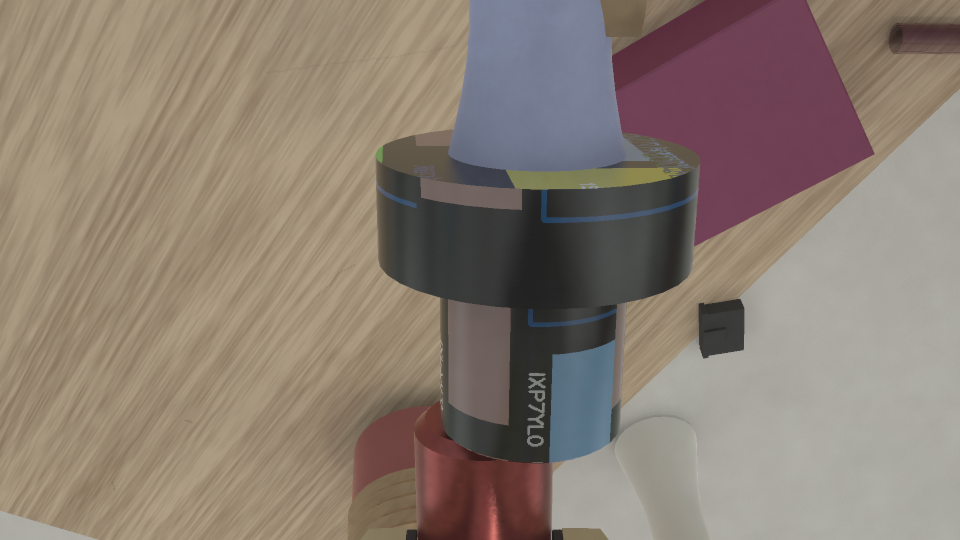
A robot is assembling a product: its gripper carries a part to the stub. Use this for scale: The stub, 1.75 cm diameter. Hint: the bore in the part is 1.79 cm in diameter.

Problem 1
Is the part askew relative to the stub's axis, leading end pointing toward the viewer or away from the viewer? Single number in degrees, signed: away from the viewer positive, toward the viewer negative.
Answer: 0
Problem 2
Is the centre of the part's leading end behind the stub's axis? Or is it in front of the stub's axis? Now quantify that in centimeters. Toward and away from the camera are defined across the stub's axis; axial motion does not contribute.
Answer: in front, 0.28 cm
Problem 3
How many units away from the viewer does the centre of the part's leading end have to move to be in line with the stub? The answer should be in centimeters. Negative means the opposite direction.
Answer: 0.28
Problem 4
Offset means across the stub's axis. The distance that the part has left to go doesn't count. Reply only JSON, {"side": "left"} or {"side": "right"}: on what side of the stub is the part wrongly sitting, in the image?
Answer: {"side": "right"}
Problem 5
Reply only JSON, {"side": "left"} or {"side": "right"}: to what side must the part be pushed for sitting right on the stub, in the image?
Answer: {"side": "left"}
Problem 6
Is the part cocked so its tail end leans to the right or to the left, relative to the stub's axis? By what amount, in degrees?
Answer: right, 1°
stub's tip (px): (483, 416)
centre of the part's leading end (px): (530, 420)
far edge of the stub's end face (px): (484, 391)
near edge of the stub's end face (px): (482, 444)
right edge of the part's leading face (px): (619, 421)
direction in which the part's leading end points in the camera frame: [-0.01, 0.95, 0.31]
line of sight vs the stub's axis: 64°
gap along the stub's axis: 0.09 cm
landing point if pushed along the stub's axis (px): (530, 426)
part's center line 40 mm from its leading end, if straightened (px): (533, 89)
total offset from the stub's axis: 0.64 cm
